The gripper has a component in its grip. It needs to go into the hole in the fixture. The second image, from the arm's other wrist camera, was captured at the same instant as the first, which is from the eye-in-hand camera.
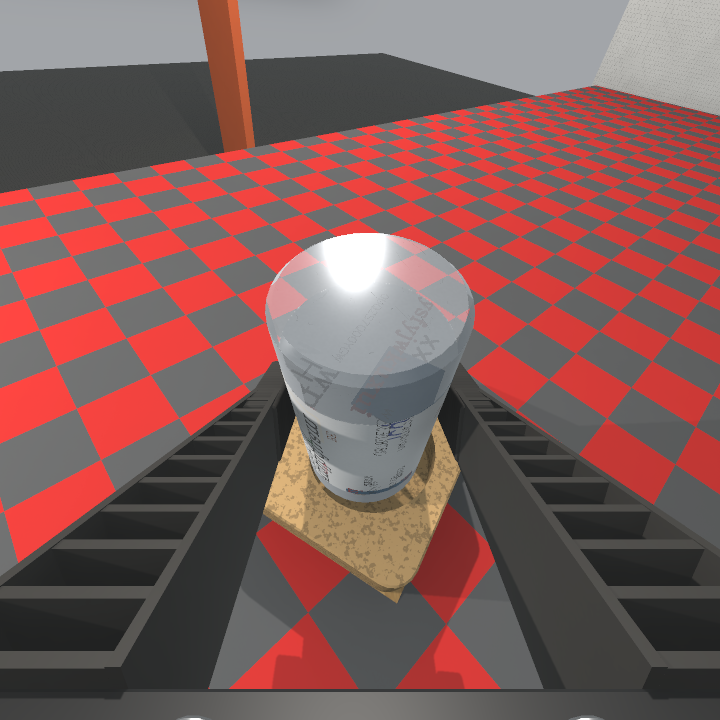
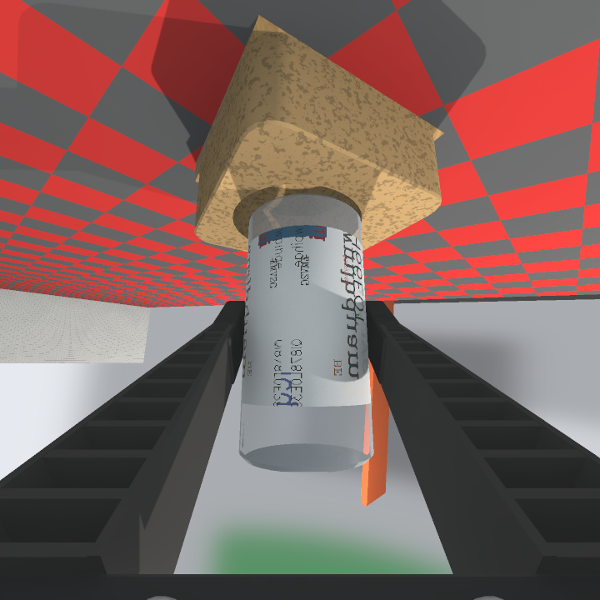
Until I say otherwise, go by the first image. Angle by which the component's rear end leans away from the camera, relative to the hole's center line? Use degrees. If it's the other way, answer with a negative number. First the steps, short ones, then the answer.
If it were straight, the component would be seen about 22° from end-on
It's seen about 22° from end-on
Its rear end leans 22 - 22 = 0°
Answer: 0
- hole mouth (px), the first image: x=371, y=446
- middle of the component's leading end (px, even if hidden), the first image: x=364, y=446
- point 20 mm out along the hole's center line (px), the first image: x=373, y=428
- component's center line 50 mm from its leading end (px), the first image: x=366, y=393
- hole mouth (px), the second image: x=297, y=224
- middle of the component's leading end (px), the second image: x=304, y=224
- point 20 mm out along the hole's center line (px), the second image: x=297, y=264
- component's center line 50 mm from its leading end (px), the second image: x=305, y=331
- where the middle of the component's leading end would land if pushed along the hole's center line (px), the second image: x=304, y=223
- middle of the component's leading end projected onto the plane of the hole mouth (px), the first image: x=364, y=447
